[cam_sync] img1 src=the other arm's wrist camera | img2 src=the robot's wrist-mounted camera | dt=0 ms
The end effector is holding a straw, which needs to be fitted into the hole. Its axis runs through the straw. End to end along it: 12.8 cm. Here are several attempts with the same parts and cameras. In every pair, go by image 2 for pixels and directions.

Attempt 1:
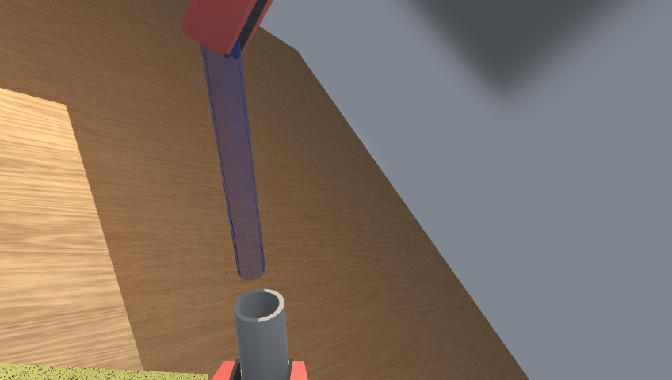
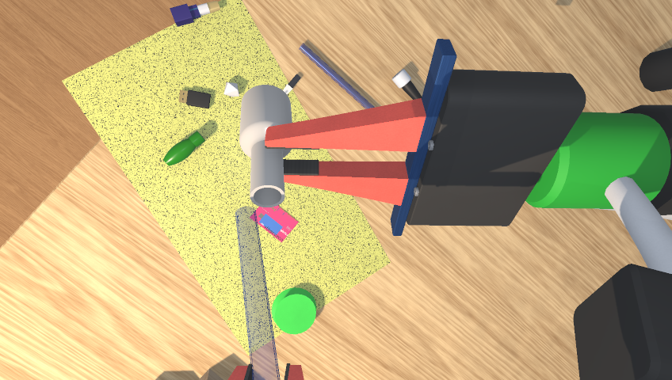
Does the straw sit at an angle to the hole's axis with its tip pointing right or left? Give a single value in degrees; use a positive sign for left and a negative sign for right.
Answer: +7
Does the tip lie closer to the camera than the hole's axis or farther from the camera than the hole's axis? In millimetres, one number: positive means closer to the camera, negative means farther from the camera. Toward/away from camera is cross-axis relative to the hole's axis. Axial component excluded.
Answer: -4.9
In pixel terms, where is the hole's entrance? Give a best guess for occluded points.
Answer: (267, 196)
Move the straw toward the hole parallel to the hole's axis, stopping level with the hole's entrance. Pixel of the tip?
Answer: (245, 203)

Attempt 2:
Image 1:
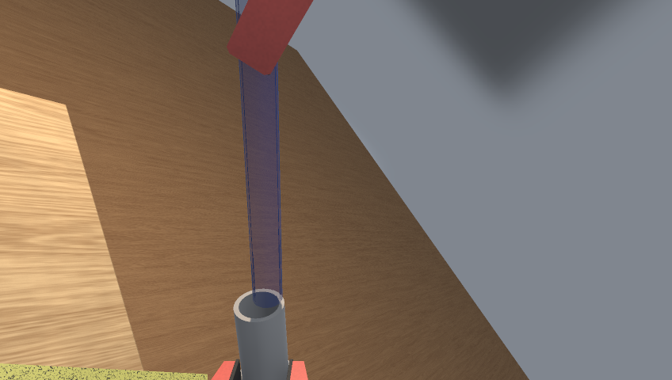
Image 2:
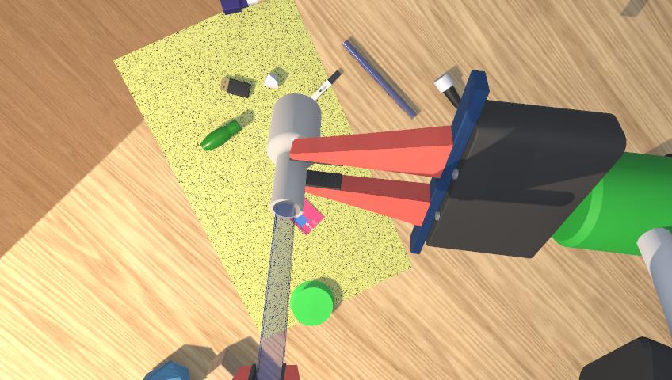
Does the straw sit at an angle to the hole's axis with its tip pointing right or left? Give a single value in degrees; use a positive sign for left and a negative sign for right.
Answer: +1
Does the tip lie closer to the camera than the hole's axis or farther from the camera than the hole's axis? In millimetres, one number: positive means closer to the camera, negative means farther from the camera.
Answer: +2.9
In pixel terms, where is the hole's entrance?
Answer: (286, 209)
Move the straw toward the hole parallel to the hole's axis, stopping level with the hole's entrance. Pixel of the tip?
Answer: (286, 205)
